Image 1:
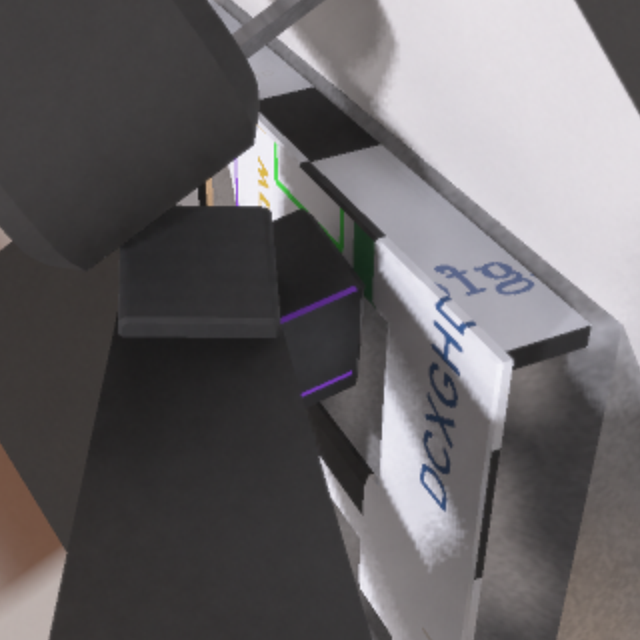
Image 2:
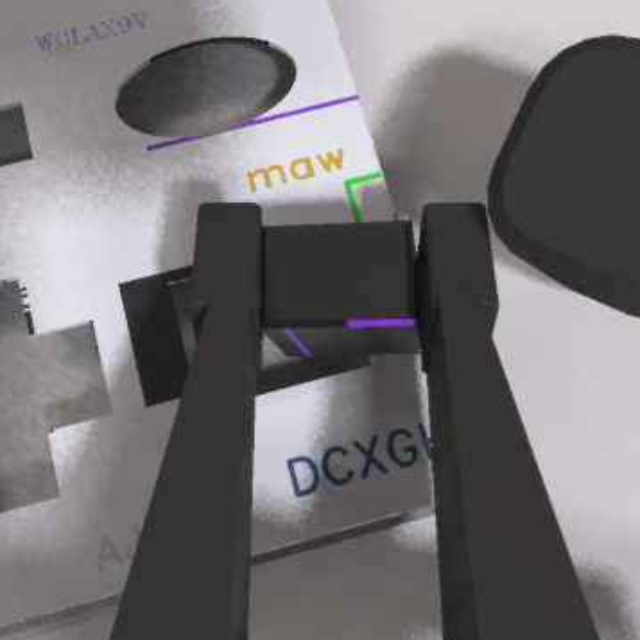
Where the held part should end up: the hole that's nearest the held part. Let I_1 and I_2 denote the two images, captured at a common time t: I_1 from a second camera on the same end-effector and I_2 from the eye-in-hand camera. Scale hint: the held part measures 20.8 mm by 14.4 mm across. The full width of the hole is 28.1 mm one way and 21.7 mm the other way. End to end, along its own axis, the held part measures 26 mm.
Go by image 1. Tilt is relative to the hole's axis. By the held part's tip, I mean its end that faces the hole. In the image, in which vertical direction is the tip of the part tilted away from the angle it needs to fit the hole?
Up
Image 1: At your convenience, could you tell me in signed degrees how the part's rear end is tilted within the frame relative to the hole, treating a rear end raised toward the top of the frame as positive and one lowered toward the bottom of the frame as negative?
-7°
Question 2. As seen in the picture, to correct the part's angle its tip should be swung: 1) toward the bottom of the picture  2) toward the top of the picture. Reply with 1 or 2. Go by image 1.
1
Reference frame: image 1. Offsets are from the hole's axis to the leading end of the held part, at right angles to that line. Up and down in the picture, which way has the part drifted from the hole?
Up
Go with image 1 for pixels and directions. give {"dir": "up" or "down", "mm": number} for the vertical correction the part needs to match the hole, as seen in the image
{"dir": "down", "mm": 8.6}
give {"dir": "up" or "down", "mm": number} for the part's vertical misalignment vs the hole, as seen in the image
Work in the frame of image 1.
{"dir": "up", "mm": 8.6}
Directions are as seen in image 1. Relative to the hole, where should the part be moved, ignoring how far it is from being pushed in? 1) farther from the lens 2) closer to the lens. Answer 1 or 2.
1
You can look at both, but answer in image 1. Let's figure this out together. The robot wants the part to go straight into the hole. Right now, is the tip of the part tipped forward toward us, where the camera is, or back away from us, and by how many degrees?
Forward toward us, 4 degrees.
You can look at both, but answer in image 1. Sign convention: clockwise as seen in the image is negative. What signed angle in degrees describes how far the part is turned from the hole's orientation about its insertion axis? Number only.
-15
